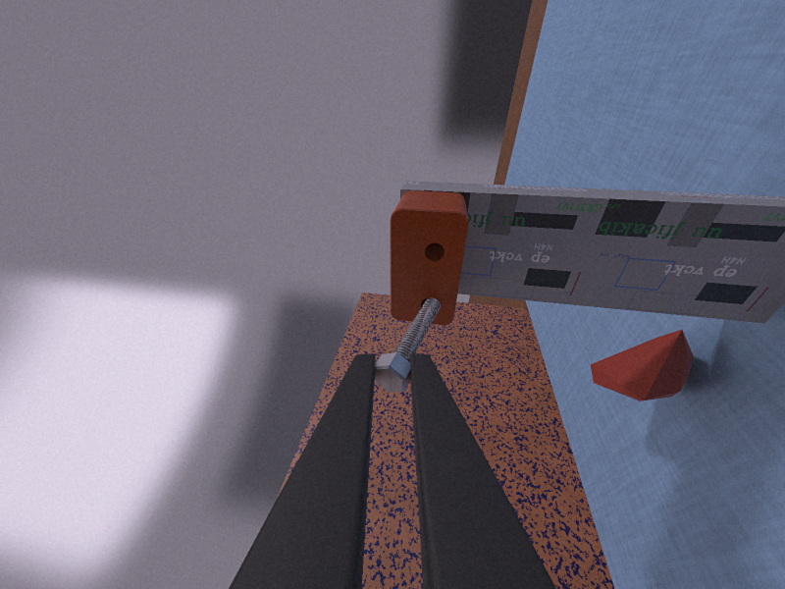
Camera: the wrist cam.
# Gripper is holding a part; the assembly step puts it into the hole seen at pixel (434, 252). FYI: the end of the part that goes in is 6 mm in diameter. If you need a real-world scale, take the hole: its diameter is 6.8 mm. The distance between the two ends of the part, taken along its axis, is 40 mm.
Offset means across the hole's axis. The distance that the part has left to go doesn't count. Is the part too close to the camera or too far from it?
Too far
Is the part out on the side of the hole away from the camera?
Yes
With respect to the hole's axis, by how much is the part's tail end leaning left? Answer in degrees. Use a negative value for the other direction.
15
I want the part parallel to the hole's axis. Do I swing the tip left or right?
Left
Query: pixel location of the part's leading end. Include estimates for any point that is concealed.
(432, 304)
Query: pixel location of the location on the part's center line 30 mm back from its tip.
(402, 356)
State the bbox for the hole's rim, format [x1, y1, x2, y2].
[424, 242, 444, 261]
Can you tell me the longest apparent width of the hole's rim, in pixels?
20 px
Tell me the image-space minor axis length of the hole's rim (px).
18 px
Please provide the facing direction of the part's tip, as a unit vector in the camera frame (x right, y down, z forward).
[0.41, -0.49, 0.77]
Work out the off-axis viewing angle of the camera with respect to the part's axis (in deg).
37 deg
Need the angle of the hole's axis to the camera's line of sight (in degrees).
24 deg
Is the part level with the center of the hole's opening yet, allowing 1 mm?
Yes
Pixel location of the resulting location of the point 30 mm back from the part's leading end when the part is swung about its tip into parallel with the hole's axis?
(427, 362)
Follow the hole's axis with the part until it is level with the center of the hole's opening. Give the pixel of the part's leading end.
(433, 302)
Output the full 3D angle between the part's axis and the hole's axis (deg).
15 deg
